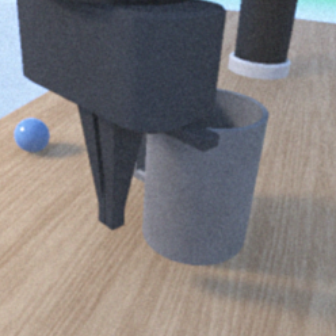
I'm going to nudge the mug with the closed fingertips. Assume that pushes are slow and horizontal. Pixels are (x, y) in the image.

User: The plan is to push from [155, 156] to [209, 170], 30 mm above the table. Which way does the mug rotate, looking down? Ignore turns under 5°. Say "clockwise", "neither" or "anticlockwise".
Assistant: clockwise
